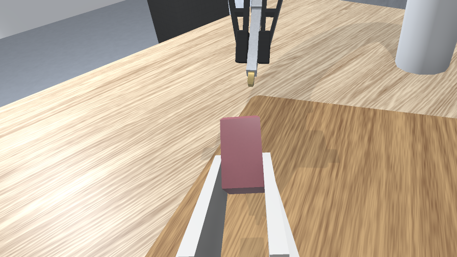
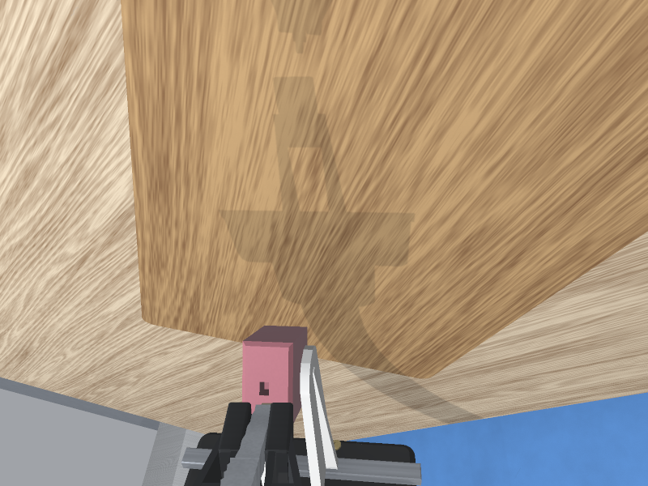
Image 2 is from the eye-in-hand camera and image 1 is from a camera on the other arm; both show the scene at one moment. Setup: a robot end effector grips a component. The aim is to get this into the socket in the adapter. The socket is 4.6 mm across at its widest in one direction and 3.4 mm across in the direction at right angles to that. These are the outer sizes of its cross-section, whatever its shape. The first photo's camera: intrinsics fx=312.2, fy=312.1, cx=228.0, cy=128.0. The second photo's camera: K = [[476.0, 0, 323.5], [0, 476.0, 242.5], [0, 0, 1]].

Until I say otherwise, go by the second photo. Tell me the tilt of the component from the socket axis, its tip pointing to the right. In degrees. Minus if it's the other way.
-8
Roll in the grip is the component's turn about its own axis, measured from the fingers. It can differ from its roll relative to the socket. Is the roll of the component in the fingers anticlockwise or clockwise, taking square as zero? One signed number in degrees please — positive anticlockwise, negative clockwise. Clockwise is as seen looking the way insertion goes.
0
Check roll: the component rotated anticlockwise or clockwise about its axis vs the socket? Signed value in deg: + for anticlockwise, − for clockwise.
0
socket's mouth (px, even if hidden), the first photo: (240, 124)
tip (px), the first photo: (250, 85)
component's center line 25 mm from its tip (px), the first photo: (254, 42)
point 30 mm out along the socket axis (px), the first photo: (237, 69)
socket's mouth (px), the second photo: (264, 388)
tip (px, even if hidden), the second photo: (267, 408)
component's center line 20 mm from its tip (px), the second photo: (259, 435)
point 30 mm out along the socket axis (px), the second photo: (238, 421)
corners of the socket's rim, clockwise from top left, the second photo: (259, 381), (269, 382), (268, 395), (259, 395)
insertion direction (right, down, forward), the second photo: [0.12, 0.00, 0.99]
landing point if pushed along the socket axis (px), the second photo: (281, 388)
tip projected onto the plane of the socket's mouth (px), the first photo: (252, 123)
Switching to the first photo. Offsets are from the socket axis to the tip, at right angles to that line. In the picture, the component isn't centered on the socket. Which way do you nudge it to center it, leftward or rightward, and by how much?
Leftward, 6.2 mm
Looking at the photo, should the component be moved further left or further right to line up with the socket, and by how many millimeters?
Further left, 6.2 mm
